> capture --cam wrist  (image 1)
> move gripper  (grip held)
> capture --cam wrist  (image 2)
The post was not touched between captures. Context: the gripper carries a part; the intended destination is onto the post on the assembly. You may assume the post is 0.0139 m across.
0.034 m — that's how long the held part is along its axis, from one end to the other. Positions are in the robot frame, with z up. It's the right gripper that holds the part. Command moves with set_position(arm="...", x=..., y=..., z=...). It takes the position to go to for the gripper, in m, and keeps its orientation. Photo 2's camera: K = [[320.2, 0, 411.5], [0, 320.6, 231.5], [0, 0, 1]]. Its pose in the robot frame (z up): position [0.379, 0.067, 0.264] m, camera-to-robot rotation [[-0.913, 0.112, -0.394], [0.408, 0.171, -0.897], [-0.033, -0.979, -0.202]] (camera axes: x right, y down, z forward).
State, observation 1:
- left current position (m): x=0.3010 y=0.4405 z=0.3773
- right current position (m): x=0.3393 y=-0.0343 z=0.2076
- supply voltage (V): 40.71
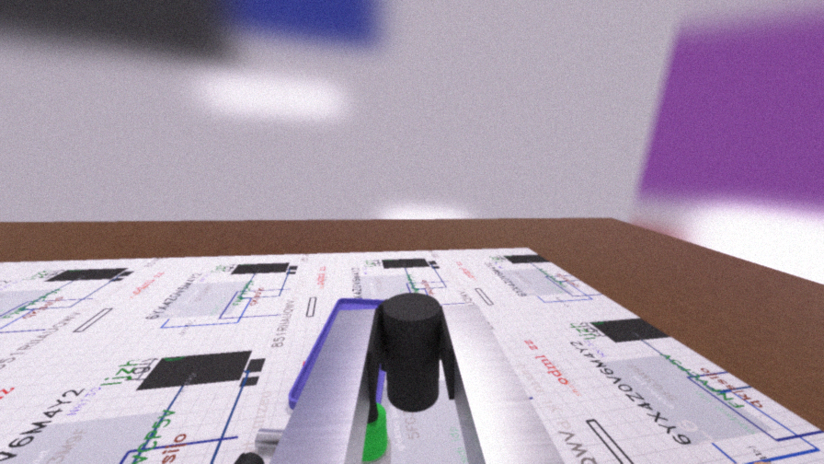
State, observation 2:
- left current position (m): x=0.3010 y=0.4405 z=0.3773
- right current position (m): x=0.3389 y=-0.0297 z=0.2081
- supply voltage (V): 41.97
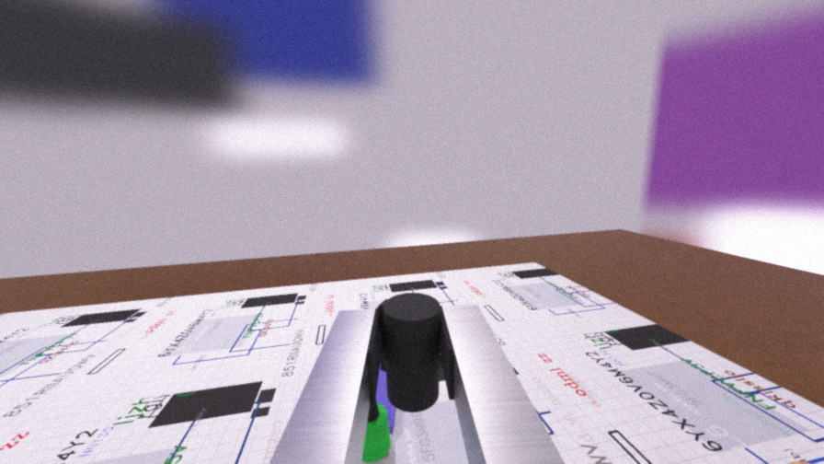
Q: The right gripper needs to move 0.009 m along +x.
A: set_position(arm="right", x=0.3479, y=-0.0297, z=0.2081)
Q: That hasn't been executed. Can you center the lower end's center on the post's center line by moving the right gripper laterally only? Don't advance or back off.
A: set_position(arm="right", x=0.3532, y=-0.0370, z=0.2081)
